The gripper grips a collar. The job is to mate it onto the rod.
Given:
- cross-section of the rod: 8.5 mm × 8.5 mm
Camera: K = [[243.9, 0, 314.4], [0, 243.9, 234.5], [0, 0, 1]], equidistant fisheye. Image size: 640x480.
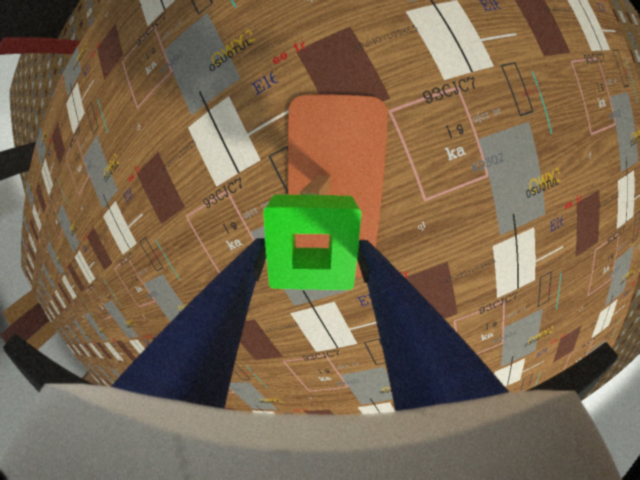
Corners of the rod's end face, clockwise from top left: (301, 193), (315, 194), (315, 208), (301, 207)
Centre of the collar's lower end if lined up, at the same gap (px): (298, 212)
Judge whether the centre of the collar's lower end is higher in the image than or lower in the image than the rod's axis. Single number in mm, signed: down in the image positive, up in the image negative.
+8.2
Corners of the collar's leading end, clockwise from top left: (271, 194), (354, 195), (348, 266), (275, 265)
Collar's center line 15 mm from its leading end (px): (311, 249)
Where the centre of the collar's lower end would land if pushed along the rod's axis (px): (319, 217)
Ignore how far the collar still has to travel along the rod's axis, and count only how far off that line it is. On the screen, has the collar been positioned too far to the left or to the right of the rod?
It has been positioned too far to the right.
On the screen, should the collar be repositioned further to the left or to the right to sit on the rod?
It should be repositioned further to the left.
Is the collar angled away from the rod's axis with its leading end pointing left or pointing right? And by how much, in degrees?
Left, 10 degrees
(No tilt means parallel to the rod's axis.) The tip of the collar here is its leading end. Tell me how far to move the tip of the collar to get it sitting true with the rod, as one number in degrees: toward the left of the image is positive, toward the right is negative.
-10°
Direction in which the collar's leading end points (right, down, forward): [0.00, -0.40, 0.91]
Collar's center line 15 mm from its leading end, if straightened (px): (304, 248)
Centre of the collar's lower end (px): (312, 232)
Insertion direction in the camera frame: [0.18, -0.38, 0.91]
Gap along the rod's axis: 18.9 mm
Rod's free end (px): (308, 200)
